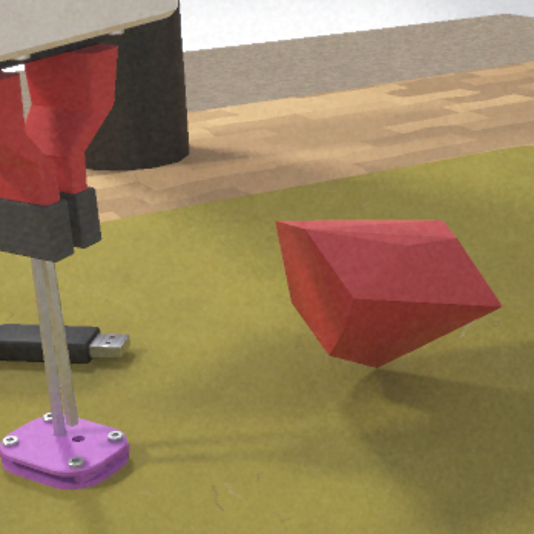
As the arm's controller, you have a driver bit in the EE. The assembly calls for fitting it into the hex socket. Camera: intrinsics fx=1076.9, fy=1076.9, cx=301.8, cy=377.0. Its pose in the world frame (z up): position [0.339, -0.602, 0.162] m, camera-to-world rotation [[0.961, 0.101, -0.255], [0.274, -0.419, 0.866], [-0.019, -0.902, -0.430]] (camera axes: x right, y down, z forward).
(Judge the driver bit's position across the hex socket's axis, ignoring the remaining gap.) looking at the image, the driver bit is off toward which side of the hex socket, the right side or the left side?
the left side

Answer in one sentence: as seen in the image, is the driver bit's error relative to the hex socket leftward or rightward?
Its error is leftward.

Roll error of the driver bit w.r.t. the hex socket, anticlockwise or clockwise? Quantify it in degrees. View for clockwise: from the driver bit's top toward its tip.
Hard to tell from this view: somewhere between 12° clockwise and 43° anticlockwise. A closer look or another angle would help.
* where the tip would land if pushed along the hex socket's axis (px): [75, 446]

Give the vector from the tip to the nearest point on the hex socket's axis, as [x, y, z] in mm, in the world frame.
[-1.3, 4.6, 0.0]

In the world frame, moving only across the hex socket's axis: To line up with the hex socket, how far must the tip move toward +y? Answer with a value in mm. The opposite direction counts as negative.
5
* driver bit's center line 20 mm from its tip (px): [63, 363]

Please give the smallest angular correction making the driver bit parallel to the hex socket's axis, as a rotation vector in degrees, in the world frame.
[-2, 0, 0]
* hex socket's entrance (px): [78, 438]
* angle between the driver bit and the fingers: 0°

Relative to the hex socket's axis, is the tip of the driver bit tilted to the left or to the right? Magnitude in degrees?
1° right
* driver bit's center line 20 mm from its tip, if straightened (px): [65, 362]

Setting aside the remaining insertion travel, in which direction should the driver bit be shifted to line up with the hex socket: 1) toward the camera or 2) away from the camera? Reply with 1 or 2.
2
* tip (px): [72, 423]

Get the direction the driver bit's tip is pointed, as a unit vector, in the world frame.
[0.01, 0.04, -1.00]
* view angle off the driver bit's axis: 61°
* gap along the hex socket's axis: 8 mm

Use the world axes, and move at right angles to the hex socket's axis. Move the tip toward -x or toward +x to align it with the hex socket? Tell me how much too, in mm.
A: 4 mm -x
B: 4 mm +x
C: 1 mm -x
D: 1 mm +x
C
